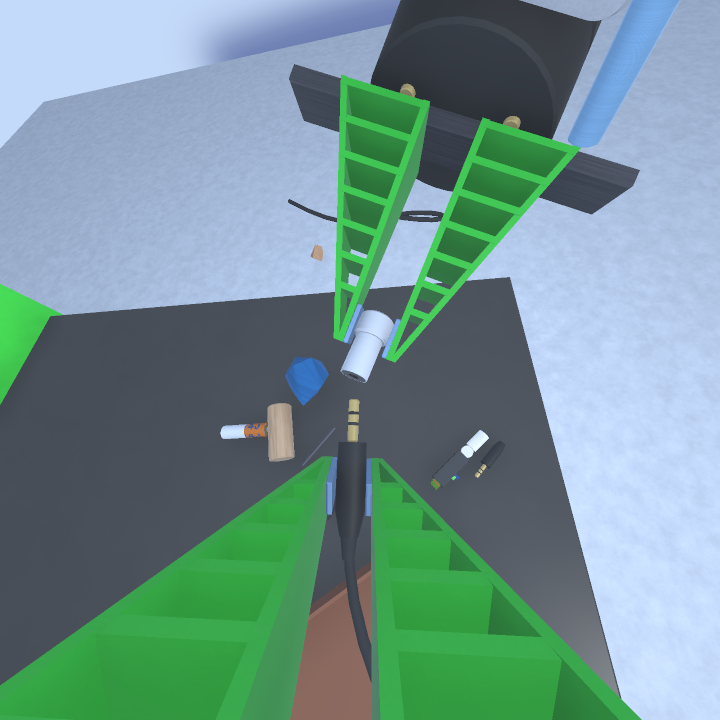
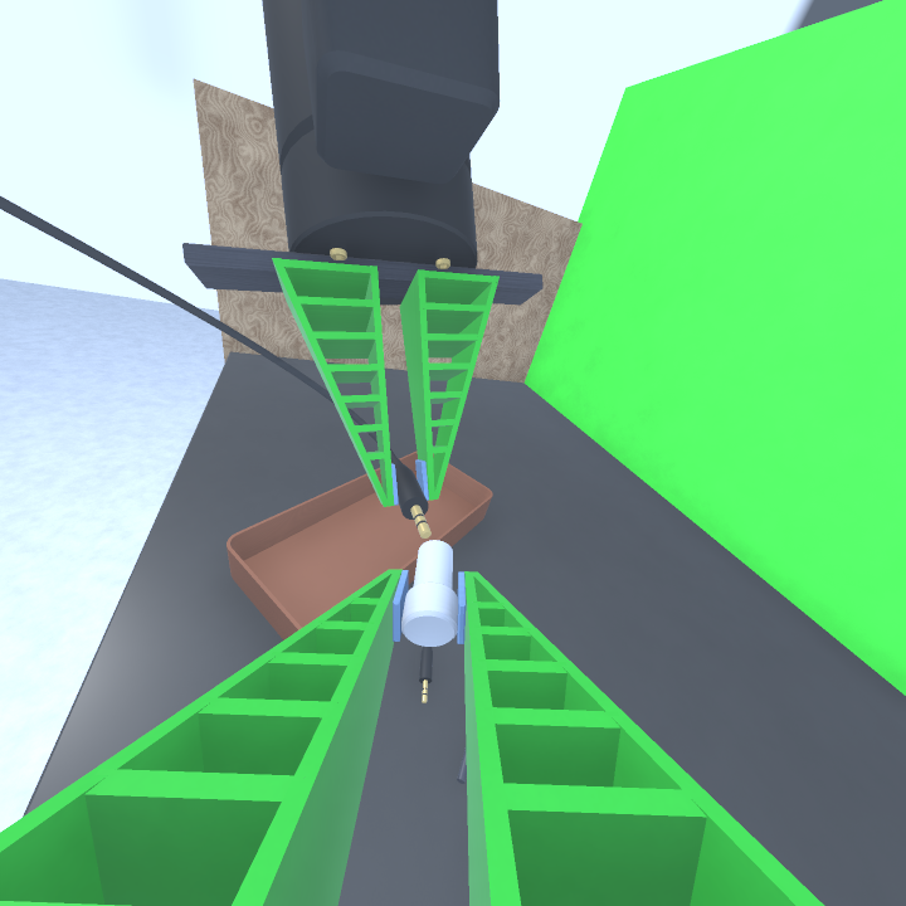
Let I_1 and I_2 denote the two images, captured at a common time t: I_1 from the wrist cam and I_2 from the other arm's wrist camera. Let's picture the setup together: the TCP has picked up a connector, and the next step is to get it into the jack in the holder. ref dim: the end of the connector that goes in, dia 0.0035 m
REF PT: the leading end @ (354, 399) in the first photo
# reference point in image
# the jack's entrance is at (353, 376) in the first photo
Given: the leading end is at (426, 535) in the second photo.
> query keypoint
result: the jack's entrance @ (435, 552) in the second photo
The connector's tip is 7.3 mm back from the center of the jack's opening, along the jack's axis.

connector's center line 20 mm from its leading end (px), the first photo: (351, 461)
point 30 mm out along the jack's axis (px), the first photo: (316, 460)
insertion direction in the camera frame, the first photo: [0.38, -0.88, 0.29]
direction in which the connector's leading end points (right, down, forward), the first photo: [0.03, -0.96, 0.28]
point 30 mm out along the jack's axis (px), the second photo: (440, 491)
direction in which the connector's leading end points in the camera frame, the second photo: [0.33, 0.45, -0.83]
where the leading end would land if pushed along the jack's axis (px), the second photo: (424, 553)
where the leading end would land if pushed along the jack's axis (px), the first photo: (362, 380)
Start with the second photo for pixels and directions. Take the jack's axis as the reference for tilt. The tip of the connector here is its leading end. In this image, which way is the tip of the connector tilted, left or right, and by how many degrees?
Right, 20 degrees
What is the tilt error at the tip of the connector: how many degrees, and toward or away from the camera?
3° toward the camera
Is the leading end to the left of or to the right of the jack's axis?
left
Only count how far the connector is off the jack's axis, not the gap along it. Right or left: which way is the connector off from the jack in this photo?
It's off to the left.
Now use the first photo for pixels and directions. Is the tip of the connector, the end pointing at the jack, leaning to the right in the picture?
No
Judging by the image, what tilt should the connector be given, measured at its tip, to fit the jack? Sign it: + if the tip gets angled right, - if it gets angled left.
21°
